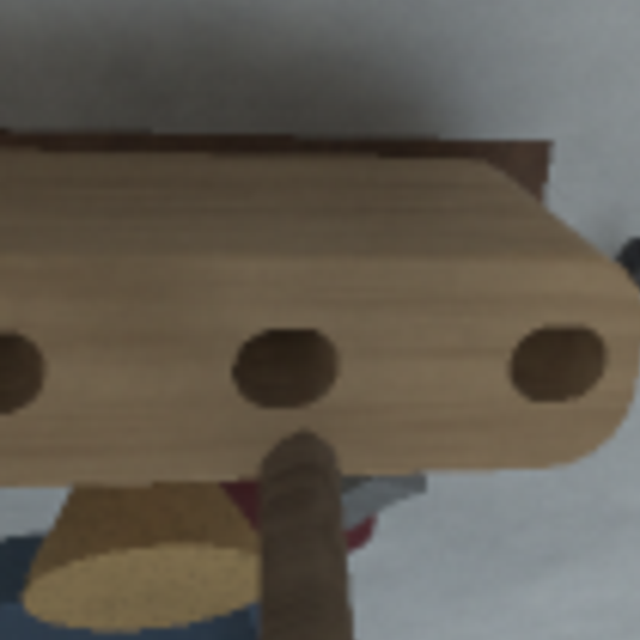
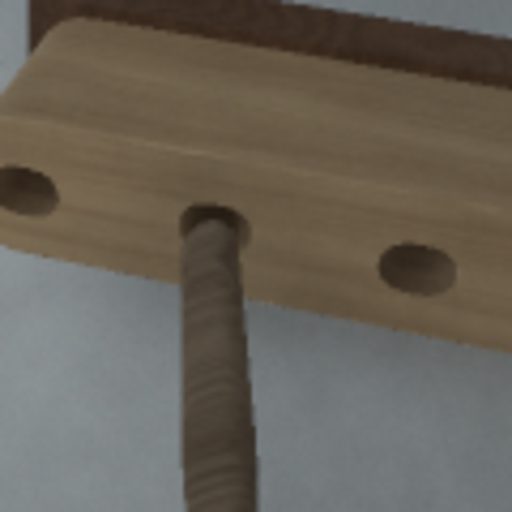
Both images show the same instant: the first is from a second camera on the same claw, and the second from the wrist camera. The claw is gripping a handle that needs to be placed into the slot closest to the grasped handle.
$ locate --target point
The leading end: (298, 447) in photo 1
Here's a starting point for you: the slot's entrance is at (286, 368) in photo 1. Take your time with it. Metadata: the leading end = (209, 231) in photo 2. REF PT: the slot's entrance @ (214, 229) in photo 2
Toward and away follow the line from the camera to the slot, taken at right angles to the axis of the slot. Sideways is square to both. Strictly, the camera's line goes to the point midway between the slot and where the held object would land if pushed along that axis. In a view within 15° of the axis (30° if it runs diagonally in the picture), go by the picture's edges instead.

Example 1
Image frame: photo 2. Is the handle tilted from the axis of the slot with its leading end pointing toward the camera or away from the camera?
away
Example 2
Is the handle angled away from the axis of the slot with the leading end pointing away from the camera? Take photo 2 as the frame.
yes
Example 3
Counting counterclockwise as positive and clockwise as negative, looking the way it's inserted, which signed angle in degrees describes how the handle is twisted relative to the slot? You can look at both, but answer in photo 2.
30°
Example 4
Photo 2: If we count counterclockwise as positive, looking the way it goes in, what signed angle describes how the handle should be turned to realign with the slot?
-30°
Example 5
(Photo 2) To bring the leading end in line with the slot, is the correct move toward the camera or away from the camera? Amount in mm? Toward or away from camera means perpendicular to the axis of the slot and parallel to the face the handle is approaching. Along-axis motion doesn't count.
away, 6.1 mm
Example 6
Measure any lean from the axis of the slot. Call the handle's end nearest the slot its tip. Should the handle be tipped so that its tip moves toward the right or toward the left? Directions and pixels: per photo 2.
Its tip should move toward the right.
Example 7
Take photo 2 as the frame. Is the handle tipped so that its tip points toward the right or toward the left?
Its tip points toward the left.
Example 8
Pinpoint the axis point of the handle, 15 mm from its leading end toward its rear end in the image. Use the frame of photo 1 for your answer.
(301, 524)
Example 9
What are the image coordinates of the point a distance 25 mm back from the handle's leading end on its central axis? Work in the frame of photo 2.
(213, 327)
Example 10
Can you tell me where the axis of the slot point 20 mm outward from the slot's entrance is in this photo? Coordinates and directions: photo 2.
(192, 305)
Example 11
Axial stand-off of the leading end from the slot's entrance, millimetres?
8.5 mm
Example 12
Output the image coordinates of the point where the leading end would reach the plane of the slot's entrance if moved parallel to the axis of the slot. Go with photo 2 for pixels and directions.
(218, 201)
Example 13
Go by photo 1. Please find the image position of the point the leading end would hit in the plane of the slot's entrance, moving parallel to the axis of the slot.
(281, 414)
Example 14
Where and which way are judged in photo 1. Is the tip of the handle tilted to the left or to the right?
The tip is tilted to the right.
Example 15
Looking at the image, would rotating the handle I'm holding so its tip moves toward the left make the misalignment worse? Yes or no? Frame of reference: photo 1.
No
